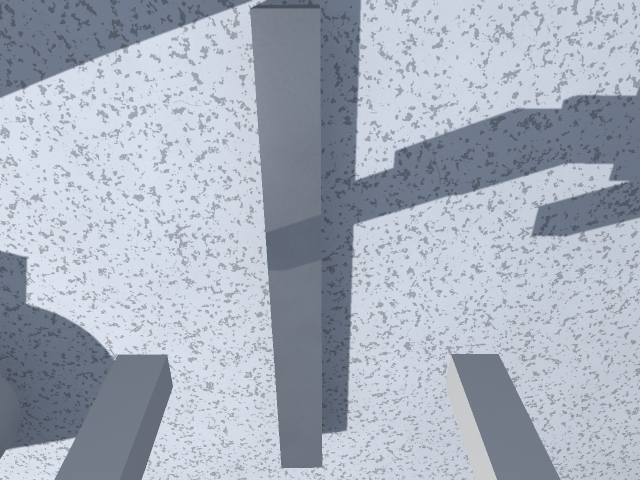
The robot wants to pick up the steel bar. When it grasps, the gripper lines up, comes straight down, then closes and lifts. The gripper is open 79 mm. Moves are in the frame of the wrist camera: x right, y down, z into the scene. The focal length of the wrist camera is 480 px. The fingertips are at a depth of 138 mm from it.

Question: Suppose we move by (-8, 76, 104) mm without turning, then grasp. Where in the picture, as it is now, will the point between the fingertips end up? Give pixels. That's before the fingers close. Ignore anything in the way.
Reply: (298, 462)

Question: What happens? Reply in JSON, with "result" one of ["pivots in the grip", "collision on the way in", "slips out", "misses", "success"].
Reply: {"result": "misses"}

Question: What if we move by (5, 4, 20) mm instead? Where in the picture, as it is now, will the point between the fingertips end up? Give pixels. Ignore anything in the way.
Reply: (327, 363)

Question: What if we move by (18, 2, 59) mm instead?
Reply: (356, 332)

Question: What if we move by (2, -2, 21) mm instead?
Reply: (317, 344)

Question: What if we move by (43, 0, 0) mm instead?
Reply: (459, 366)
